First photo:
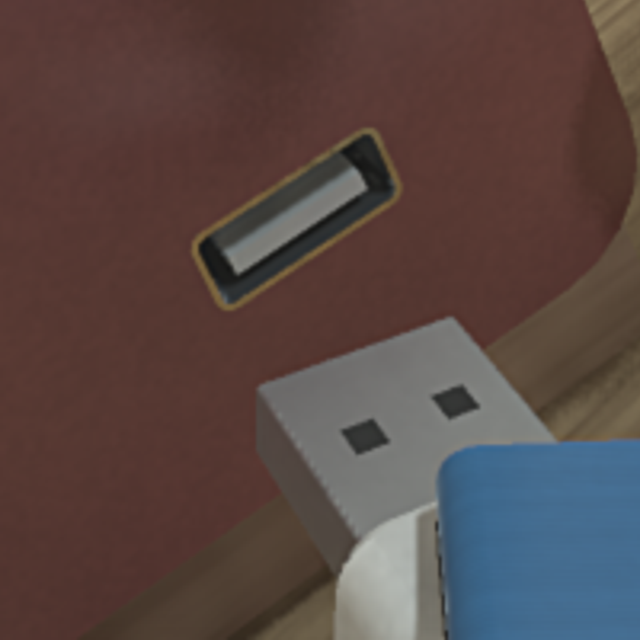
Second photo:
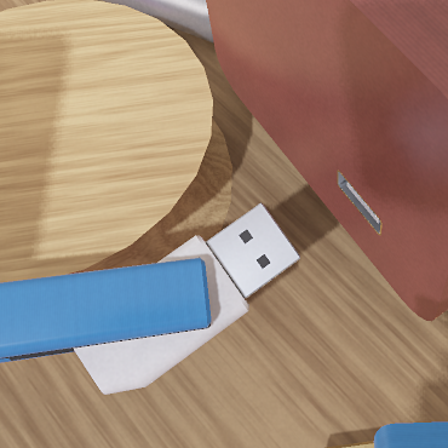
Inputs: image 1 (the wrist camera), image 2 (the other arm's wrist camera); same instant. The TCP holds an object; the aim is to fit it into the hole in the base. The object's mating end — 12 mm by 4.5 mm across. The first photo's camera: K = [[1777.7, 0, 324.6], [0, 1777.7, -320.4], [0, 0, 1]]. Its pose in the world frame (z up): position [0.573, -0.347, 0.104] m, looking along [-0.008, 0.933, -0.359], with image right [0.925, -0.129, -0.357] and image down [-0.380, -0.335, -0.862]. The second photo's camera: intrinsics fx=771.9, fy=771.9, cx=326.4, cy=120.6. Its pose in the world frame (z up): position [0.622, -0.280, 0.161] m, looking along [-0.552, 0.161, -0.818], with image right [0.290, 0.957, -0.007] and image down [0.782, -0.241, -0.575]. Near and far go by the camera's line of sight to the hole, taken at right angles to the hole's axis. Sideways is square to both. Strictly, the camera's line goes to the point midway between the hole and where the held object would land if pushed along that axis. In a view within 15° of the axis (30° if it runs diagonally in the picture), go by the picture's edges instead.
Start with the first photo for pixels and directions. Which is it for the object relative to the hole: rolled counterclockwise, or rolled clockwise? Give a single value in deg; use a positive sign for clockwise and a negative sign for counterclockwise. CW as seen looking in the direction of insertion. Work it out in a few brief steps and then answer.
Across its tip, its midline runs from (254, 417) to (450, 345)
Matched to the hole, that would run from (260, 446) to (446, 316)
So it's rolled about 21° clockwise
So: +21
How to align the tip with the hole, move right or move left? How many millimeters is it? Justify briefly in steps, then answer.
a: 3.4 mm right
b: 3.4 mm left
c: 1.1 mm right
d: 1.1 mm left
Tip at (355, 380), hole at (298, 218)
Gap along the axis ≈ 14.7 mm
Pushed straight in, it lands at (251, 248)
Its miss has a component of 56.5 px left
Scale that way ≈ 16.75 px/mm
Offset = 56.5 / 16.75 = 3.4 mm
So: a
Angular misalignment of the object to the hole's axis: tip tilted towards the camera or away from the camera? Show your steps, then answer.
Tip at (355, 380)
10 mm back along its center line: (453, 514)
If it were straight, that would be at (443, 492)
The difference has a component of 23.8 px away from the camera
At about 15.29 px/mm, that's 23.8 / 15.29 = 1.6 mm
Its rear end leans asin(1.6 / 10) = 9° that way, so its tip points towards the camera
So: towards
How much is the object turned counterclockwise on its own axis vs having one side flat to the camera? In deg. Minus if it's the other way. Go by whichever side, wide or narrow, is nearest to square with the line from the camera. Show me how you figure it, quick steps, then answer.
Across its tip, its midline runs from (254, 417) to (450, 345)
Square to the camera, that would run from (266, 455) to (441, 307)
So it's rolled about 29° clockwise
So: -29
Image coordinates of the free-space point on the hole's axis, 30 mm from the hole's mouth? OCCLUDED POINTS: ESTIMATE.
(559, 518)
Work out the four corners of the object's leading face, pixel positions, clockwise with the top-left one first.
(254, 383), (452, 312), (448, 377), (253, 451)
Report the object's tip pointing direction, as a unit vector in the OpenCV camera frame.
[-0.47, -0.33, 0.82]
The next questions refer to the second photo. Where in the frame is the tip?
(281, 230)
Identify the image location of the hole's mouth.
(359, 202)
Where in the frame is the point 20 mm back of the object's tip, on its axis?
(186, 298)
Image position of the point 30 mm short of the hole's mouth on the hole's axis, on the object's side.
(216, 293)
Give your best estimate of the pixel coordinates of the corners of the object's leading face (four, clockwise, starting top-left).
(261, 201), (301, 257), (300, 259), (261, 204)
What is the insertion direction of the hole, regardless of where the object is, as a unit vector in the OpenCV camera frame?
[0.82, -0.48, 0.33]
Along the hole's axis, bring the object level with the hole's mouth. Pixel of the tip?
(347, 189)
